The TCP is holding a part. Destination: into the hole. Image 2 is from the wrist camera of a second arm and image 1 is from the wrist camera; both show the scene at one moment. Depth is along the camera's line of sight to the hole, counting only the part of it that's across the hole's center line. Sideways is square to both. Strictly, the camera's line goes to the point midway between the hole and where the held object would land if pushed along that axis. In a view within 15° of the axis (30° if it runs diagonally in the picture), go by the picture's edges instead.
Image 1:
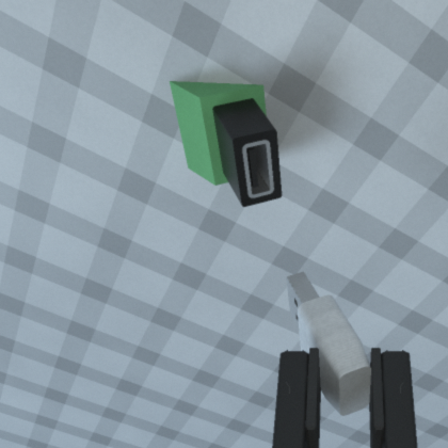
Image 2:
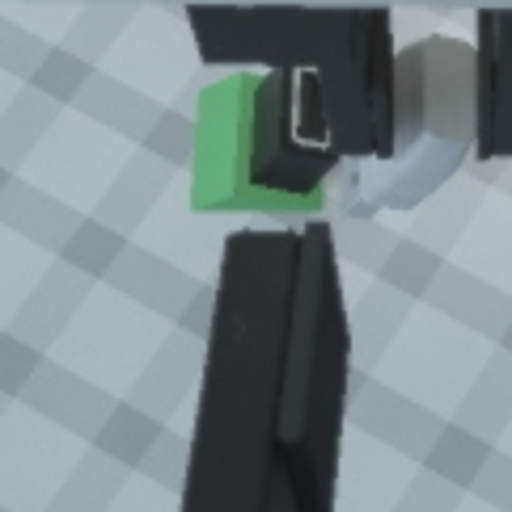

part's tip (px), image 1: [296, 292]
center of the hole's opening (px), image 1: [258, 169]
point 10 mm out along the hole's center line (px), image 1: [273, 193]
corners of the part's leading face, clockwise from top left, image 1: [285, 276], [303, 270], [306, 306], [289, 312]
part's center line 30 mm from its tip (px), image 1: [349, 382]
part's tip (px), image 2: [355, 180]
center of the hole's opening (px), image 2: [312, 106]
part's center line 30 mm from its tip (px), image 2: [441, 97]
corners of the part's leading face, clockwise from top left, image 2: [341, 139], [370, 145], [369, 221], [340, 215]
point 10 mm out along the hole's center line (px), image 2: [334, 80]
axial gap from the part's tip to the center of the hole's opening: 20 mm
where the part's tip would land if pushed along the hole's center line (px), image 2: [307, 227]
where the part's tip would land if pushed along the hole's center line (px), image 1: [267, 241]
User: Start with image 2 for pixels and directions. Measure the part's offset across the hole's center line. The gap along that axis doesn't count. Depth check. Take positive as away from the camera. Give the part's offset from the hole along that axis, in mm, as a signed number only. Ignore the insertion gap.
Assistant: -17
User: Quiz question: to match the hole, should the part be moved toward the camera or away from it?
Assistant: Away from it
